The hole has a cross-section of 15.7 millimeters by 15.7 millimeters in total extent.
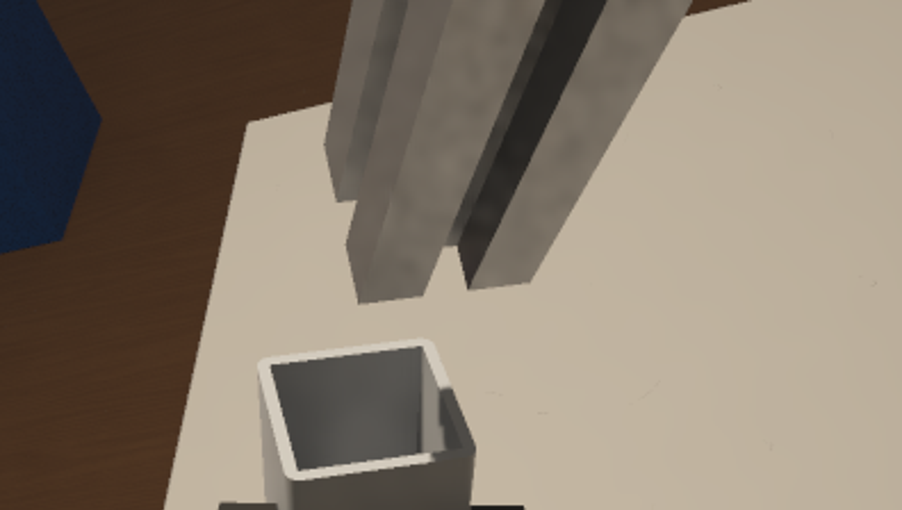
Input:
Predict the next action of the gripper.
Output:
Tilt the held item's tail end 8 degrees left and 28 degrees farther from the camera, pivoting on its tip. Move the held item 5.1 mm left and 0.7 mm closer to the camera. Then slide it straight in.

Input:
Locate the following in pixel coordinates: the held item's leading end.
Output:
(426, 213)

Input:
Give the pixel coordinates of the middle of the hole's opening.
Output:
(363, 405)

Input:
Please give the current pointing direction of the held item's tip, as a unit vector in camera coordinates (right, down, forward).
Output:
[-0.14, 0.26, 0.96]

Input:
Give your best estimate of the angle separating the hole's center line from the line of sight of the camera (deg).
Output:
50 degrees

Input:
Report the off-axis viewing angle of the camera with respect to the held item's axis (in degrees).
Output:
31 degrees

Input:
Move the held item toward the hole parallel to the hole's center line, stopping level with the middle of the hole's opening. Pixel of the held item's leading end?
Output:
(416, 402)
